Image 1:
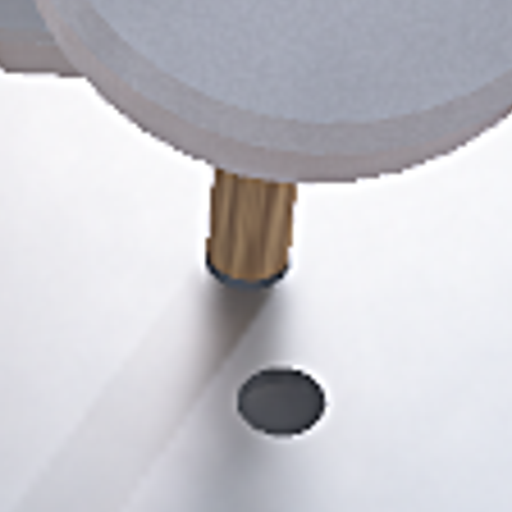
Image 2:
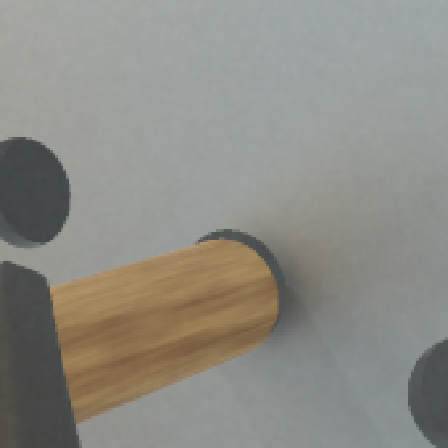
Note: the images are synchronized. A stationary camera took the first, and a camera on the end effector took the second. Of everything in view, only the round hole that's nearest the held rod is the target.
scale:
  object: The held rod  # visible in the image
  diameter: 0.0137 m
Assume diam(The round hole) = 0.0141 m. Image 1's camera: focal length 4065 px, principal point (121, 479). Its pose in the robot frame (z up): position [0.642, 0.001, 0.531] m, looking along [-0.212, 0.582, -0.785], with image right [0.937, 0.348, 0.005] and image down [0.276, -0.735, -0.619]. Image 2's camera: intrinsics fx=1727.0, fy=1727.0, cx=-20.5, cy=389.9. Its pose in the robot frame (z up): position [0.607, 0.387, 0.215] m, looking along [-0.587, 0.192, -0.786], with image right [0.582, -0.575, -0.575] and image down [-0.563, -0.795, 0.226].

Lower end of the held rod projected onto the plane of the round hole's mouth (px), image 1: (247, 261)
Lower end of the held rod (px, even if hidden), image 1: (248, 251)
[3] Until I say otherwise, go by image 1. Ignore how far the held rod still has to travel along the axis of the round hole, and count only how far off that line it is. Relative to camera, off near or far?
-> Near
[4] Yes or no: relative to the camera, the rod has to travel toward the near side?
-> No
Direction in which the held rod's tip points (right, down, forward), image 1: [-0.04, 0.62, 0.79]
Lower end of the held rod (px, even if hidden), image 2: (226, 297)
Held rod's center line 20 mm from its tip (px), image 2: (143, 326)
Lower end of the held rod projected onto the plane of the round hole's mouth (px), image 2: (236, 293)
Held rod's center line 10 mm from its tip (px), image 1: (252, 209)
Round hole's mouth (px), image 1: (247, 257)
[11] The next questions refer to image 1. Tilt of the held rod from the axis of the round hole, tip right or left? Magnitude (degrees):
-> 2 degrees left
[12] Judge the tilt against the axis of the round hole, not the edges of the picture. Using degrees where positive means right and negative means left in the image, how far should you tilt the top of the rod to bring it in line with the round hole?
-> -2°
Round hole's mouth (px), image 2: (230, 289)
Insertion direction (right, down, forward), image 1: [-0.01, 0.62, 0.79]
